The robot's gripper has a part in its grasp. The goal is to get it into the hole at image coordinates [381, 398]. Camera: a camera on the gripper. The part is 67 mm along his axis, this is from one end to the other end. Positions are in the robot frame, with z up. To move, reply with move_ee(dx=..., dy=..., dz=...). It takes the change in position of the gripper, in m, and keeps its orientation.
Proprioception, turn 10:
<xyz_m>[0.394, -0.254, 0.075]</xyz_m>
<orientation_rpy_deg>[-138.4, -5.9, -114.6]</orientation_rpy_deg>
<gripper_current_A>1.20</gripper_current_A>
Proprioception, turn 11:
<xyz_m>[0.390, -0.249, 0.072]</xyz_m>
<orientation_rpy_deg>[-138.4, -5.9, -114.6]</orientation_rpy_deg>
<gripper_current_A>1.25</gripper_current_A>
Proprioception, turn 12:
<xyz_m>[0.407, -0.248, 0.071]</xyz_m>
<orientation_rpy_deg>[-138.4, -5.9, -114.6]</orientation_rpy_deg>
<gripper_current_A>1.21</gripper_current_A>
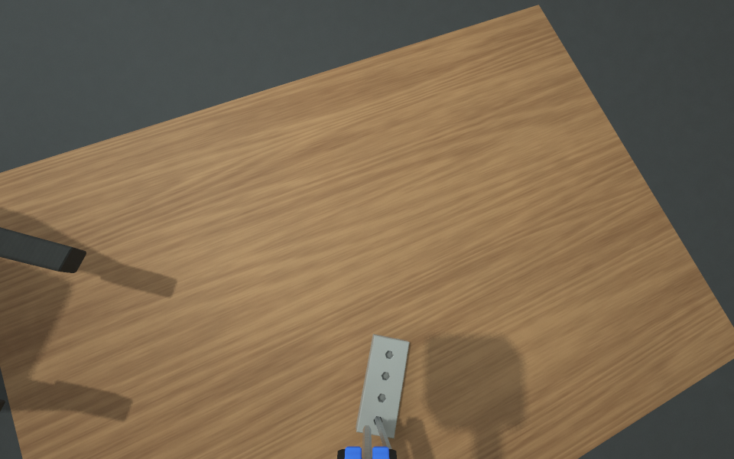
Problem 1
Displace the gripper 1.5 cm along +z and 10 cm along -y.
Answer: move_ee(dx=0.000, dy=-0.100, dz=0.015)
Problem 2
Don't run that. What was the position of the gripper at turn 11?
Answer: [0.390, -0.249, 0.072]
